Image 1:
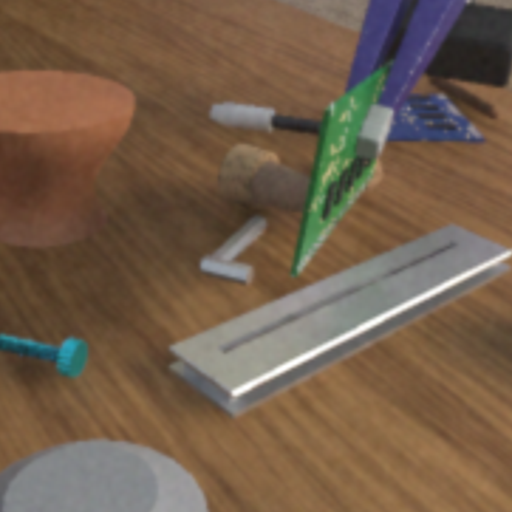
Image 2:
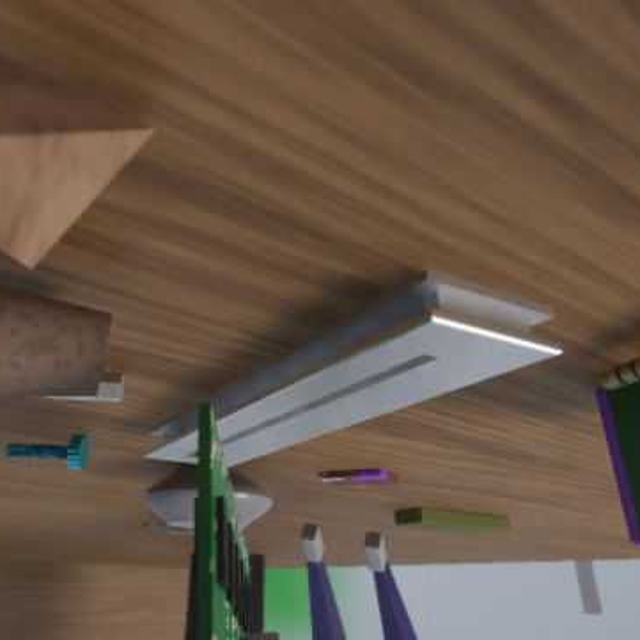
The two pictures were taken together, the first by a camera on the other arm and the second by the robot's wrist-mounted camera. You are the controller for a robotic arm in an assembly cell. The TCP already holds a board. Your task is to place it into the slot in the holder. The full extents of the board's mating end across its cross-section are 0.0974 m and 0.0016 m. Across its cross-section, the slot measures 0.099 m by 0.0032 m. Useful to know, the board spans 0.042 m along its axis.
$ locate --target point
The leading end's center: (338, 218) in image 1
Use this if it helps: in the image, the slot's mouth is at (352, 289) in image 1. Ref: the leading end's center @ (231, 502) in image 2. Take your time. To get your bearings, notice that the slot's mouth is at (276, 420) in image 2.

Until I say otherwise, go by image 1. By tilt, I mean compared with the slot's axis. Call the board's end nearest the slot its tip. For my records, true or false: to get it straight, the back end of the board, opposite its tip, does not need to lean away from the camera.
True
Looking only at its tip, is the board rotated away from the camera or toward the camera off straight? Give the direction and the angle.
Toward the camera, 6°
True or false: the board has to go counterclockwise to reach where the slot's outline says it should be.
False.
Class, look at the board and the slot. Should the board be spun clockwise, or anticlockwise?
clockwise
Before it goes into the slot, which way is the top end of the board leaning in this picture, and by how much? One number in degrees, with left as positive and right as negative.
-7°
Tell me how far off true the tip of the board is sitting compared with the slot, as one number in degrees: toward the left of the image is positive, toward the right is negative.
7°
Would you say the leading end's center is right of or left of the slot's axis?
left
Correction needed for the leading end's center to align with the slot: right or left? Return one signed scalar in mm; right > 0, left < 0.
6
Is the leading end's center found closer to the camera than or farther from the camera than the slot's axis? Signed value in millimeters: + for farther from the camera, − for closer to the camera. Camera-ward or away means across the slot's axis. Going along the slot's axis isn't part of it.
10
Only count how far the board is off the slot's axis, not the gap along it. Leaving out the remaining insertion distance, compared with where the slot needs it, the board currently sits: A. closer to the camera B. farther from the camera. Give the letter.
B
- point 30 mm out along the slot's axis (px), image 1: (362, 195)
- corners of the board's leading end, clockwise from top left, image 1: (366, 179), (371, 180), (298, 274), (292, 272)
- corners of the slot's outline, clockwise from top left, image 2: (185, 455), (418, 356), (434, 359), (196, 456)
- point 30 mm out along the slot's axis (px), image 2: (272, 583)
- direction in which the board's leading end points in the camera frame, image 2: [-0.08, -0.78, 0.62]
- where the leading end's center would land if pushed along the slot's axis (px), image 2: (236, 408)
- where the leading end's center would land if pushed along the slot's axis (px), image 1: (333, 270)
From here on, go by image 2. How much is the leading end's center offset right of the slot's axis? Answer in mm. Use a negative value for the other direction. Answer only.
-8
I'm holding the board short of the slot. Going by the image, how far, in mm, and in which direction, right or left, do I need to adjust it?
8 mm, right
